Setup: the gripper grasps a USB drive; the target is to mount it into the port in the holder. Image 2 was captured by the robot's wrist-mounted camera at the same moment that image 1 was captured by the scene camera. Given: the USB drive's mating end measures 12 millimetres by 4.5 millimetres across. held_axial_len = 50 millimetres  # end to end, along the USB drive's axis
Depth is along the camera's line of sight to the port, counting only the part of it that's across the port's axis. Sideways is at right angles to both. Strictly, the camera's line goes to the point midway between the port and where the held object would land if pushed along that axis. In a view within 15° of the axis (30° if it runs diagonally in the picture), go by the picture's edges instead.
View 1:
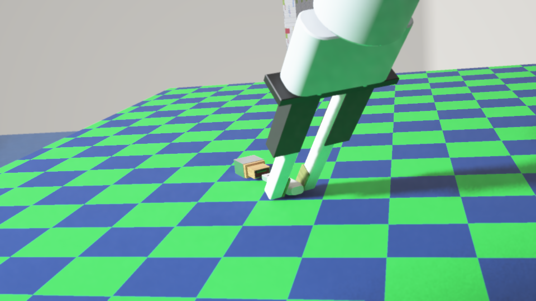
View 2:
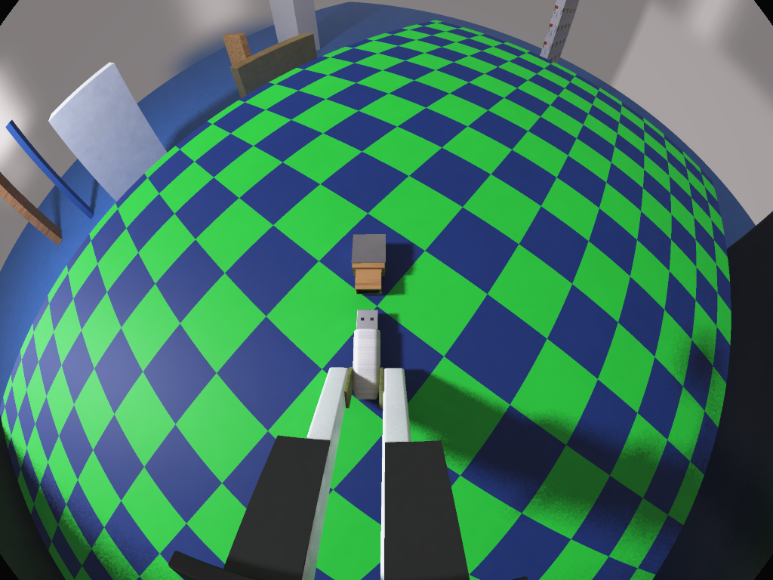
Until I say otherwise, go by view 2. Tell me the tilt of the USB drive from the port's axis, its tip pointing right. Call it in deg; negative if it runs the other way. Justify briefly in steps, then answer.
Tip at (367, 310)
50 mm back along its center line: (366, 398)
If it were straight, that would be at (366, 398)
The difference has a component of 0.0 px left
At about 1.87 px/mm, that's 0.0 / 1.87 = 0.0 mm
Its rear end leans asin(0.0 / 50) = 0° that way
=> 0

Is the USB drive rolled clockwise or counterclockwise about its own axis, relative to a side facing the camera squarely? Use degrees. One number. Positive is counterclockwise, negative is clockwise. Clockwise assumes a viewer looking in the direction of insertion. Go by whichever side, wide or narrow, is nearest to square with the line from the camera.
4
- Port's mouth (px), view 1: (262, 172)
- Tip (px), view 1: (268, 175)
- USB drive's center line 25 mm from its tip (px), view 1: (282, 182)
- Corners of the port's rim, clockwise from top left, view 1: (255, 171), (268, 168), (269, 174), (255, 177)
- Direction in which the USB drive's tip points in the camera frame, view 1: [-0.45, -0.19, 0.88]
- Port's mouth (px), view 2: (368, 291)
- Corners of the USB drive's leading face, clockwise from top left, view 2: (357, 309), (377, 309), (378, 312), (357, 312)
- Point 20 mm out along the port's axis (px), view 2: (367, 324)
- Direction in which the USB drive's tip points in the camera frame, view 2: [0.00, -0.92, 0.40]
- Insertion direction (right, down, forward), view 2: [0.00, -0.92, 0.40]
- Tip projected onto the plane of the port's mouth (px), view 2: (368, 291)
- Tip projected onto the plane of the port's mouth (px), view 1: (262, 172)
